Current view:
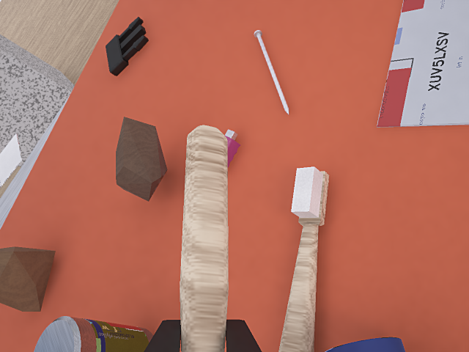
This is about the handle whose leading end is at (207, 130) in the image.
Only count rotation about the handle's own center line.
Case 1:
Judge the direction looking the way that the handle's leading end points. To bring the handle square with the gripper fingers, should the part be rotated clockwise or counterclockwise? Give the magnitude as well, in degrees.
Counterclockwise, 19°
